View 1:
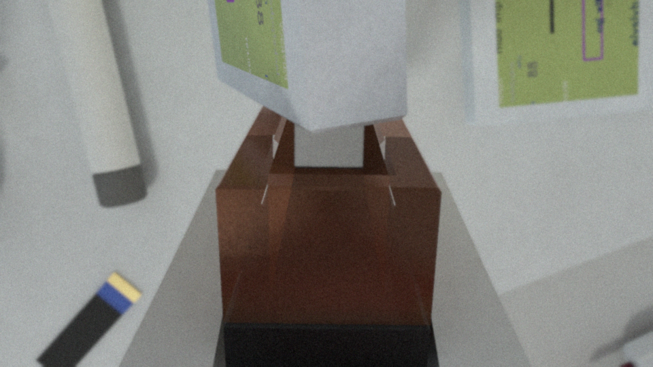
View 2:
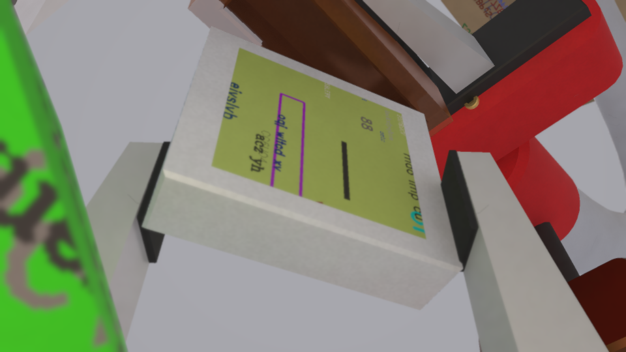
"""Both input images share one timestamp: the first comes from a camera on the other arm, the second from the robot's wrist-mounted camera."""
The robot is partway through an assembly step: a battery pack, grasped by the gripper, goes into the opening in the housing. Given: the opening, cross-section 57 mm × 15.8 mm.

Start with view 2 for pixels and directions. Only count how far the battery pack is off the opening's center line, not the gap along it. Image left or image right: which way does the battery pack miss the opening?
Image left
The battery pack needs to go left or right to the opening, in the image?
Right
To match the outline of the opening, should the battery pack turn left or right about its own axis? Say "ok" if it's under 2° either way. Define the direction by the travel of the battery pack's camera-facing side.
right
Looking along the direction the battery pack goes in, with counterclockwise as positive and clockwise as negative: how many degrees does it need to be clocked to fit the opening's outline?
-23°
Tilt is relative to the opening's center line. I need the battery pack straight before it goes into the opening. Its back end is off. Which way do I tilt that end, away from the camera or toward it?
Toward the camera.
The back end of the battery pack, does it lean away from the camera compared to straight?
Yes
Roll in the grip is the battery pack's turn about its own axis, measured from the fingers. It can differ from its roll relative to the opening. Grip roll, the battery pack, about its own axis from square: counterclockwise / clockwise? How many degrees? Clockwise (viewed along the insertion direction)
23° clockwise
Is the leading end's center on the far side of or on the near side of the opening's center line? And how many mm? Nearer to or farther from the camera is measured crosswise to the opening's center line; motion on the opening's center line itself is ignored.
3.4 mm to the far side
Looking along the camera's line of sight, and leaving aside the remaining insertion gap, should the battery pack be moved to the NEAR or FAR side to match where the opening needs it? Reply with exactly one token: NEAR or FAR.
NEAR
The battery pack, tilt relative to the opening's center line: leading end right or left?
right
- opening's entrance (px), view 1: (329, 121)
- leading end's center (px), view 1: (291, 96)
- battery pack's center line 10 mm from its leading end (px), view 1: (286, 38)
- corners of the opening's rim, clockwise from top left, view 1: (294, 92), (364, 93), (390, 173), (267, 171)
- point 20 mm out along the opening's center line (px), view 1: (330, 2)
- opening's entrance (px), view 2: (331, 70)
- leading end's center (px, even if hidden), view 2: (311, 94)
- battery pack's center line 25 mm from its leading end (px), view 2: (309, 158)
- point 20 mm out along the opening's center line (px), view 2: (338, 113)
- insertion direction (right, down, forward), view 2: [-0.05, -0.62, 0.79]
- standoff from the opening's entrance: 4.2 mm
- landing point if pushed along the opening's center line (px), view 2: (310, 85)
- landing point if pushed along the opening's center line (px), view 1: (291, 120)
